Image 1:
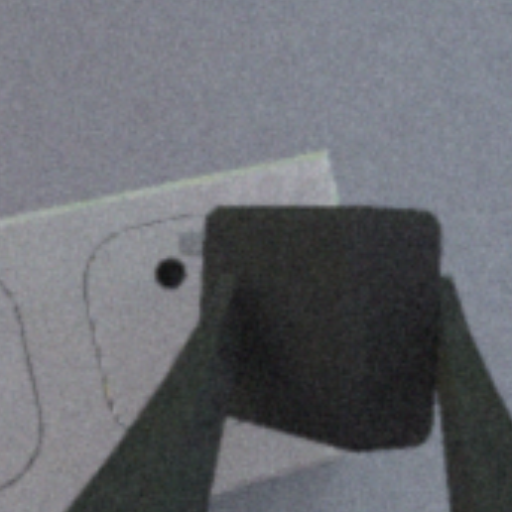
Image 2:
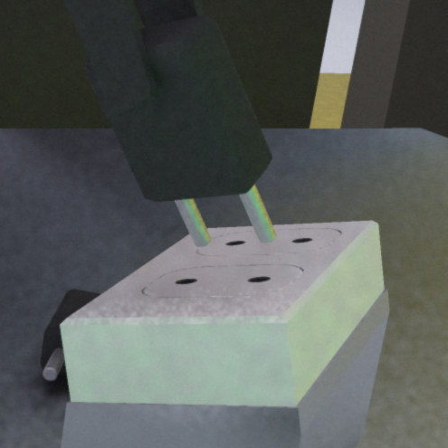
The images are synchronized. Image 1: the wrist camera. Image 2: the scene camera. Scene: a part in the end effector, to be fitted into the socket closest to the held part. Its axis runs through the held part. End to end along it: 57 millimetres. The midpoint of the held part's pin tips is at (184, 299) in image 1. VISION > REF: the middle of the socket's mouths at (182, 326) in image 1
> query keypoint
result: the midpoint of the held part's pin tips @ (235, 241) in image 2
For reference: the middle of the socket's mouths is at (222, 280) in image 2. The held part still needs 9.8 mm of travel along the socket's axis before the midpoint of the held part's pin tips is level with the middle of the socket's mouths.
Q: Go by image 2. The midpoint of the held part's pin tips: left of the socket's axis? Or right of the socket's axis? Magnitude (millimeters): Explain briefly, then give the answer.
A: Tip at (235, 241), socket at (222, 280)
Gap along the axis ≈ 9.8 mm
Pushed straight in, it lands at (240, 280)
Its miss has a component of 17.8 px right
Scale that way ≈ 4.08 px/mm
Offset = 17.8 / 4.08 = 4.4 mm
Final answer: right, 4.4 mm

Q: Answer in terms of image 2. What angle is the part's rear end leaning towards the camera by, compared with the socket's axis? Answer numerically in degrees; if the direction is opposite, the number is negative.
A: +16

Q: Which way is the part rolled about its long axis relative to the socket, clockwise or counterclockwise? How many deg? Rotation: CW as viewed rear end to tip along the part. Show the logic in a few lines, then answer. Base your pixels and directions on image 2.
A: Across its tip, its midline runs from (197, 244) to (276, 239)
Matched to the socket, that would run from (193, 250) to (279, 232)
So it's rolled about 14° clockwise
Final answer: clockwise, 14°
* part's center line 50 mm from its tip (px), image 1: (368, 325)
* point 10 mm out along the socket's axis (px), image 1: (190, 327)
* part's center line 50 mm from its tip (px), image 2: (156, 64)
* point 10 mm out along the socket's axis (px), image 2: (217, 241)
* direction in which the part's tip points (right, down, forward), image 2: [0.43, 0.81, 0.39]
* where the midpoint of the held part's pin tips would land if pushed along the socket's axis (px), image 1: (177, 300)

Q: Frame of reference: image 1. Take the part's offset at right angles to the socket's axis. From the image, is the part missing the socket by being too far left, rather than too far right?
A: Yes

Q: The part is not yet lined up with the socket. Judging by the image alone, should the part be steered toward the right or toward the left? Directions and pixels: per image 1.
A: Toward the right
